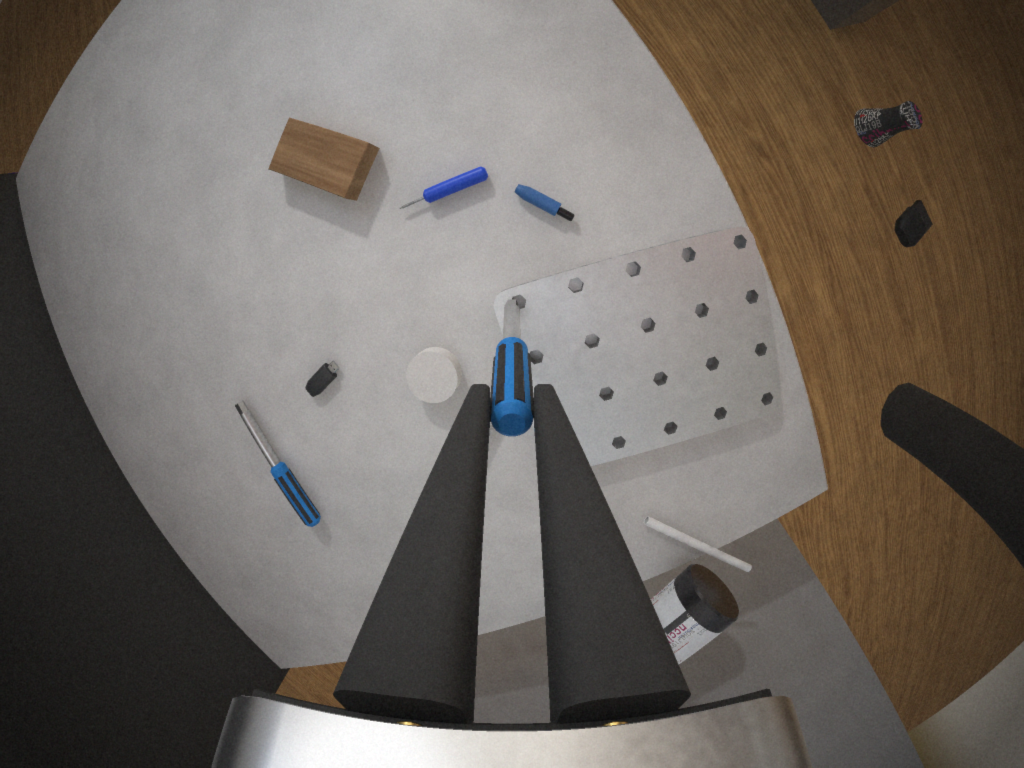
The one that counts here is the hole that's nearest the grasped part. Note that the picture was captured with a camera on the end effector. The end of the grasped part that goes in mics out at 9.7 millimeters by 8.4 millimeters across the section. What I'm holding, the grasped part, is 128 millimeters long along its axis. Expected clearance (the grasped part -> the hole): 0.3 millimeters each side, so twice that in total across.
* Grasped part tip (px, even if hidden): [511, 305]
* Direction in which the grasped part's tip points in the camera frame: [0.00, -0.51, 0.86]
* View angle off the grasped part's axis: 20 deg
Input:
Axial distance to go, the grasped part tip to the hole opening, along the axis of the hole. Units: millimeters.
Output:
Can't tell exactly from nearly end-on: probably 0 to 28 mm. A look from the side would help.
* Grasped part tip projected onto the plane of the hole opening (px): [512, 304]
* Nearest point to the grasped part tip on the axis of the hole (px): [518, 302]
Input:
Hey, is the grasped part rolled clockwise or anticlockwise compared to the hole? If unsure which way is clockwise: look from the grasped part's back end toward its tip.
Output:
Clockwise
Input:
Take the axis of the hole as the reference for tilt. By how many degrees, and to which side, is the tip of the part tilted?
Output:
5° to the left
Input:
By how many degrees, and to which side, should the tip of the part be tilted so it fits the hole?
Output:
5° to the right
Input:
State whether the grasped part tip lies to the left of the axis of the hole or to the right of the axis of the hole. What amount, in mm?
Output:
3.9 mm left
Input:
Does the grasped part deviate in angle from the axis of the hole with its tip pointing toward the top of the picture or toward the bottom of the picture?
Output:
Up
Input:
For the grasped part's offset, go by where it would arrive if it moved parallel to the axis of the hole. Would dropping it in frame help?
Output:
No
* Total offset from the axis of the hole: 4.3 mm
